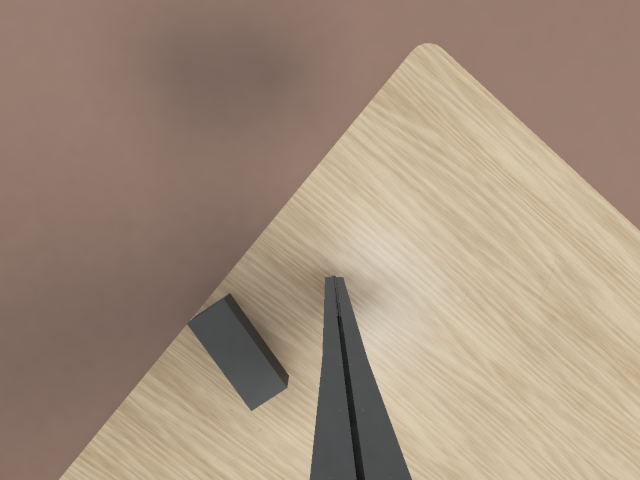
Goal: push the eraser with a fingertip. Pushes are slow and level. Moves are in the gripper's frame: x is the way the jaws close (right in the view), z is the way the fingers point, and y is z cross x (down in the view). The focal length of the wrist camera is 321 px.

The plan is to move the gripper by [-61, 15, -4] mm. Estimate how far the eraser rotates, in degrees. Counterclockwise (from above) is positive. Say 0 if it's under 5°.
36

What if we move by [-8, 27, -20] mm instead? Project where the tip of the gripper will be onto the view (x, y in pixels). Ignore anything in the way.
[317, 358]
